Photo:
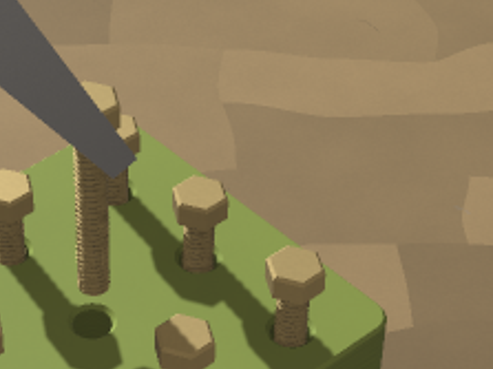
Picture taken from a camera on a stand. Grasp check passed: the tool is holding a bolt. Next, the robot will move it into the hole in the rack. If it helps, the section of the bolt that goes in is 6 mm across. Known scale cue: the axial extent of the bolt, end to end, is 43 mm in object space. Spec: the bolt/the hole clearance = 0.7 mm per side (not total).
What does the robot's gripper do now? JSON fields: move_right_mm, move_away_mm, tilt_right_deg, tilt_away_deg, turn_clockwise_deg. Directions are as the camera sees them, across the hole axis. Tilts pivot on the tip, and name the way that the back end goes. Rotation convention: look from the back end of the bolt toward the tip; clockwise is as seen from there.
{"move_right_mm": -0.4, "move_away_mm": -0.5, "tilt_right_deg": 0, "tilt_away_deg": -1, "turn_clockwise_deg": 0}
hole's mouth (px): (92,320)
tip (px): (93,285)
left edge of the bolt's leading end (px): (77,285)
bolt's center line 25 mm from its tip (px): (91,180)
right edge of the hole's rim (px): (112,320)
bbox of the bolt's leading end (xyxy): [77, 274, 109, 296]
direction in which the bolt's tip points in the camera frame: [0.04, 0.79, 0.61]
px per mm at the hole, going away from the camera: 4.0
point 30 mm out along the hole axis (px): (90,198)
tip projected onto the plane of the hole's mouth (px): (94,318)
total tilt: 1°
